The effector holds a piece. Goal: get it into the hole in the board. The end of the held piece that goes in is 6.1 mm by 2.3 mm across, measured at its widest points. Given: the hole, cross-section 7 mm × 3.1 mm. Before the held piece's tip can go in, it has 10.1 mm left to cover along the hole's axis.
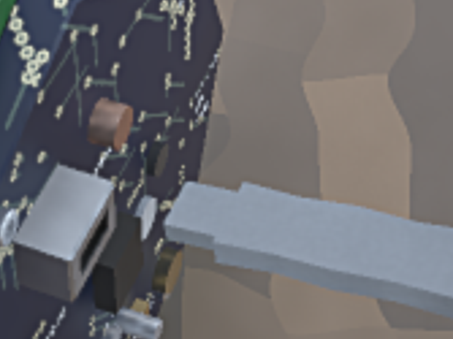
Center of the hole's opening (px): (94, 242)
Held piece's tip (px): (176, 209)
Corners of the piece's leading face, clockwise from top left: (186, 180), (189, 196), (166, 239), (162, 223)
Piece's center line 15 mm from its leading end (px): (316, 241)
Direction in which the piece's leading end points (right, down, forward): [-0.90, -0.18, 0.40]
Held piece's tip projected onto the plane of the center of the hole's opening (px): (86, 180)
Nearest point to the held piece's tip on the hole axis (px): (180, 271)
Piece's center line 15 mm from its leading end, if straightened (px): (317, 254)
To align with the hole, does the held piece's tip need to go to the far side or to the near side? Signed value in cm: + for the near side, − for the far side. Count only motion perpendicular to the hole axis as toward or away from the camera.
-0.99
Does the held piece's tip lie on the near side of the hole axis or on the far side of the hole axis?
Near side
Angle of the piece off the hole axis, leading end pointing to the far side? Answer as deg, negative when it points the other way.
7
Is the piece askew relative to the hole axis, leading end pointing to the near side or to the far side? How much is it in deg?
Far side, 7°
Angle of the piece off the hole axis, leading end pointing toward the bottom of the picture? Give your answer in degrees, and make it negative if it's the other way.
5
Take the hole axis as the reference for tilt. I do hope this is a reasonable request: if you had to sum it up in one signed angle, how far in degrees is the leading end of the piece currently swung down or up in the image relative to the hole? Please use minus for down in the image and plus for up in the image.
-5°
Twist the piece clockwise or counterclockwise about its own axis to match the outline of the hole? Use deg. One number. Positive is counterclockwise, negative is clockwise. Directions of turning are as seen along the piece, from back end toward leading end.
1
